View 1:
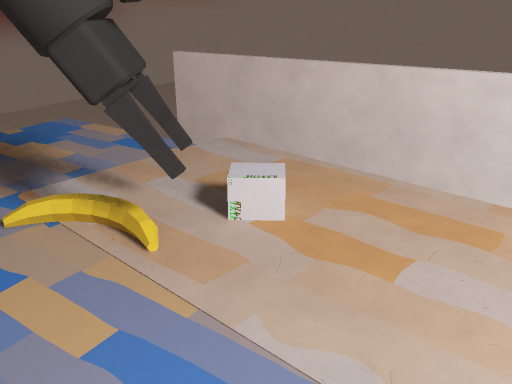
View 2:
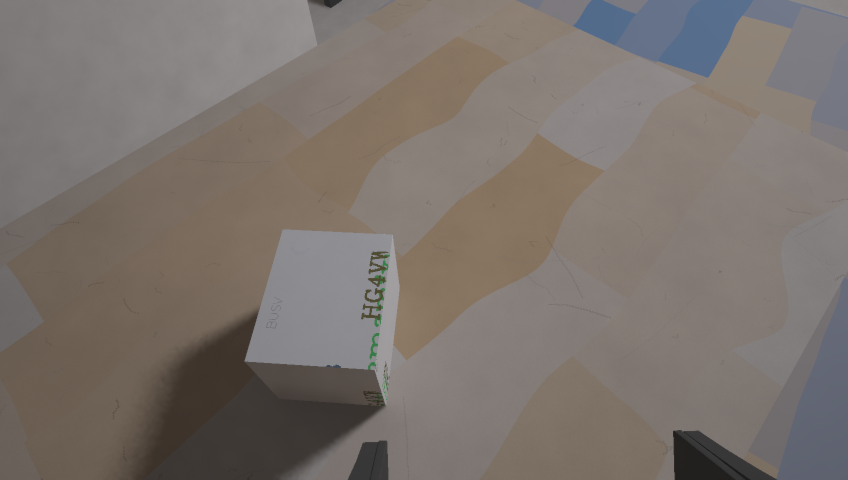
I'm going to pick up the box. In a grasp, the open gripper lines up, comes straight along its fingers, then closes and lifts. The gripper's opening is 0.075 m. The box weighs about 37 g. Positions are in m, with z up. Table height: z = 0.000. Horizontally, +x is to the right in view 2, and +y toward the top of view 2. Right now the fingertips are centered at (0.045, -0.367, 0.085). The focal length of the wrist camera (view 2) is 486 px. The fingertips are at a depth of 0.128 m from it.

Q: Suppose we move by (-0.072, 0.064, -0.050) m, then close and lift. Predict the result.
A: It's held firmly, and lifts cleanly.

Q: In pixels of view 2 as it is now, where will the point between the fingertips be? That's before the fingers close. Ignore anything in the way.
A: (322, 321)

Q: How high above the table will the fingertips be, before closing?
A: 0.035 m
